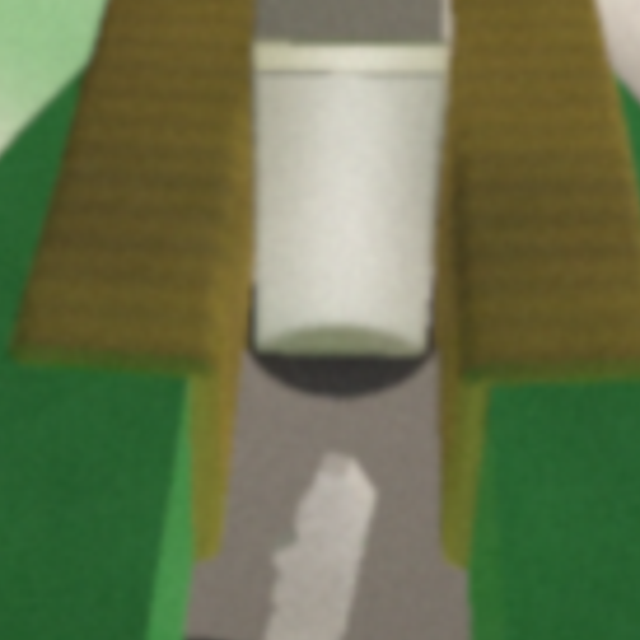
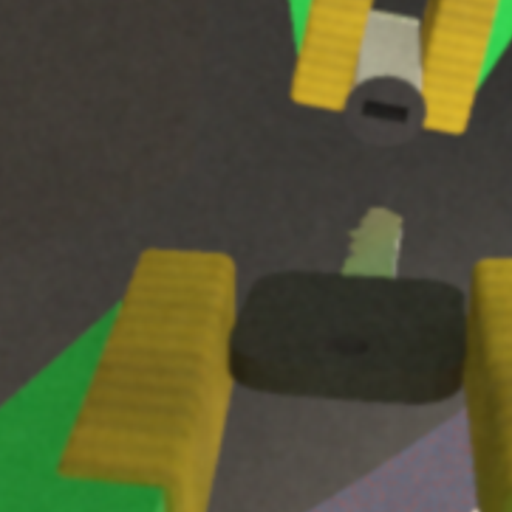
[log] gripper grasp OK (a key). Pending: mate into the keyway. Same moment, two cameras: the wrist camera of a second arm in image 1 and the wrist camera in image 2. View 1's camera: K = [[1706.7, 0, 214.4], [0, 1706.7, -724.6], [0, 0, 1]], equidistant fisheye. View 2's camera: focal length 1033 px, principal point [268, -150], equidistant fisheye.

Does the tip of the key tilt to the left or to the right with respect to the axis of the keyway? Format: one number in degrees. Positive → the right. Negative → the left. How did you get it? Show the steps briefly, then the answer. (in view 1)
Tip at [335, 464]
10 mm back along its center line: [315, 558]
If it were straight, that would be at [332, 530]
The difference has a component of 15.7 px to the left
At about 13.84 px/mm, that's 15.7 / 13.84 = 1.1 mm
Its back end leans asin(1.1 / 10) = 6° that way, so its tip points to the right
Answer: 6
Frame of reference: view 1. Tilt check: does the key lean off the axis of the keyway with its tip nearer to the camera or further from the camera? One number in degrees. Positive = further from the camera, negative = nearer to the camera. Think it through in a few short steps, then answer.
Tip at [335, 464]
10 mm back along its center line: [315, 558]
If it were straight, that would be at [332, 530]
The difference has a component of 31.3 px nearer to the camera
At about 11.03 px/mm, that's 31.3 / 11.03 = 2.8 mm
Its back end leans asin(2.8 / 10) = 16° that way, so its tip points further from the camera
Answer: 16
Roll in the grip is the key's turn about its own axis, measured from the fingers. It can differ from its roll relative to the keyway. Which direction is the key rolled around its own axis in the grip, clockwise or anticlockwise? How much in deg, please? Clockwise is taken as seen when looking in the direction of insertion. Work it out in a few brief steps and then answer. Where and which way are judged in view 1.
Across its tip, its midline runs from [322, 462] to [348, 467]
Square in the fingers, that would run from [322, 461] to [348, 467]
So it's rolled about 1° clockwise
Answer: 1° clockwise
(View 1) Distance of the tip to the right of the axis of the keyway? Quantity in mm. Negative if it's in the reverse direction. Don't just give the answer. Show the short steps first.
Tip at [335, 464], keyway at [341, 318]
Gap along the axis ≈ 22.0 mm
Pushed straight in, it lands at [343, 283]
Its miss has a component of 0.5 px to the right
Scale that way ≈ 16.67 px/mm
Offset = 0.5 / 16.67 = 0.0 mm
Answer: 0.0
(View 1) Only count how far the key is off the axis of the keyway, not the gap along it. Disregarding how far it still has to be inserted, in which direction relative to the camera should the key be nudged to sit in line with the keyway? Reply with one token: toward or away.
toward
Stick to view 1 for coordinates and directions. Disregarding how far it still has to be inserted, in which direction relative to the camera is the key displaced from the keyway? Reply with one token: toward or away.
away
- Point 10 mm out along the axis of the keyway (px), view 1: [337, 406]
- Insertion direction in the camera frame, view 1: [-0.02, -0.95, -0.31]
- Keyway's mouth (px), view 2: [385, 111]
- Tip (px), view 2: [377, 216]
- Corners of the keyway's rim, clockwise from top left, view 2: [364, 99], [409, 107], [405, 123], [360, 114]
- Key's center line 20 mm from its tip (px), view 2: [364, 276]
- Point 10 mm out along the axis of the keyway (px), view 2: [384, 148]
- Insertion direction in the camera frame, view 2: [0.11, -0.29, 0.95]
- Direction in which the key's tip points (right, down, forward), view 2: [0.17, 0.01, 0.99]
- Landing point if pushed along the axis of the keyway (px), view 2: [381, 127]
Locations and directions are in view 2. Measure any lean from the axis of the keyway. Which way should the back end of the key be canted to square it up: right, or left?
It should be canted right.
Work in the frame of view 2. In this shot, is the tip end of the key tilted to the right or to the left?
It's tilted to the right.
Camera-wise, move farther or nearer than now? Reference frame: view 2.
Nearer
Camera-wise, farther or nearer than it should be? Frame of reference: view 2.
Farther
